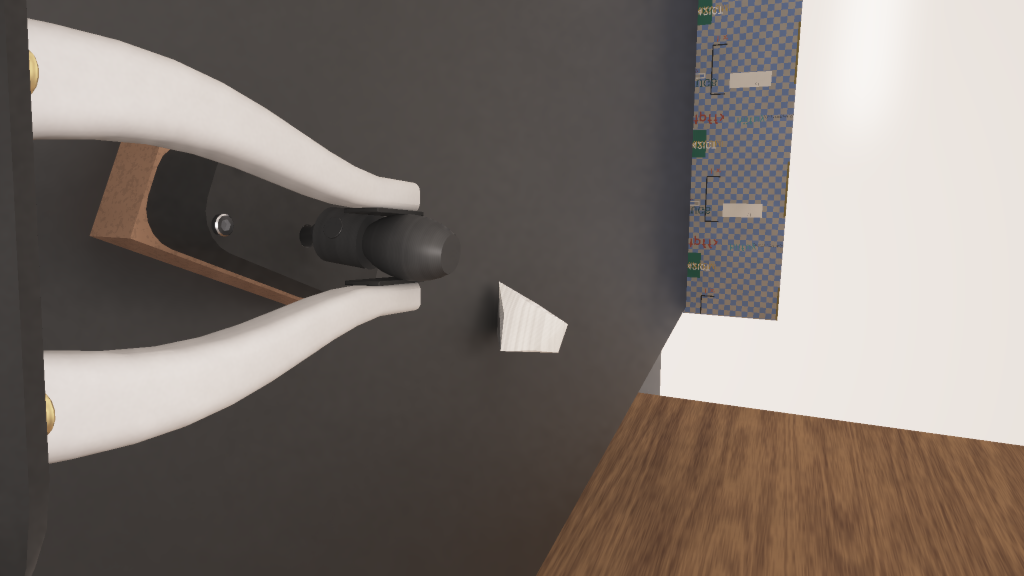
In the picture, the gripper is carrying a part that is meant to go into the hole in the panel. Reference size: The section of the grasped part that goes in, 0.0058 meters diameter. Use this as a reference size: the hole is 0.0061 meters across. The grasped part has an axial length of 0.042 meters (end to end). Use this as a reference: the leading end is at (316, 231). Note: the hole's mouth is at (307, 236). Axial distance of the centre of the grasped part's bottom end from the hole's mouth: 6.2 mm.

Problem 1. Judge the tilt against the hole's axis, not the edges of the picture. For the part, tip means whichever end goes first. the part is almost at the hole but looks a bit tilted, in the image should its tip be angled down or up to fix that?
its tip should be angled down.

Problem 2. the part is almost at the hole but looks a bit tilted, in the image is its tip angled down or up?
its tip is angled up.

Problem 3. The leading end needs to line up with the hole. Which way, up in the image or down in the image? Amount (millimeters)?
Down, 1 mm

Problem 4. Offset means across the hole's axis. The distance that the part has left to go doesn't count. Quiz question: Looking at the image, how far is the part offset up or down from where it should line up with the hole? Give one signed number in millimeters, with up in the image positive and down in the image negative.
+1 mm

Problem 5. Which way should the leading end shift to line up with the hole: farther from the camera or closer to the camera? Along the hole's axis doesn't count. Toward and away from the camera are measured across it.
Farther

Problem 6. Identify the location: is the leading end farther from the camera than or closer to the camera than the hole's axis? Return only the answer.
Closer

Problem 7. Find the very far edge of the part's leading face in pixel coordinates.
(321, 232)

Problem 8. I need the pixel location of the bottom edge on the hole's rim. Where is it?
(307, 246)

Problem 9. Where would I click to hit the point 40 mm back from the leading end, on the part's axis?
(443, 253)

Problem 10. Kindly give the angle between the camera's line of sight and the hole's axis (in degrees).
48°

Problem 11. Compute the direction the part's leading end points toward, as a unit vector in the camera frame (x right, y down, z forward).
[-0.91, -0.17, 0.38]

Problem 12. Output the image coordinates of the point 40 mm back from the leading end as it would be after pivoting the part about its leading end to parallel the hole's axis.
(444, 237)

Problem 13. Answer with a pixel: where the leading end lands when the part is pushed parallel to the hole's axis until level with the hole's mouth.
(298, 230)
